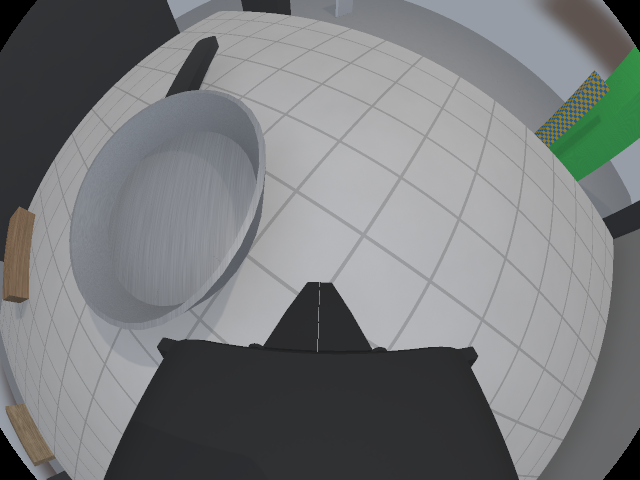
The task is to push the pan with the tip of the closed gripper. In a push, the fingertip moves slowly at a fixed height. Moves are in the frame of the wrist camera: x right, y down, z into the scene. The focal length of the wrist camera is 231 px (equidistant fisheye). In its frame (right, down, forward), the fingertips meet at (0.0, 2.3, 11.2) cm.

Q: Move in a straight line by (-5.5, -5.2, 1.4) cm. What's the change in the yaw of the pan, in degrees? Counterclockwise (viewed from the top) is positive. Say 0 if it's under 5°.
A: 6
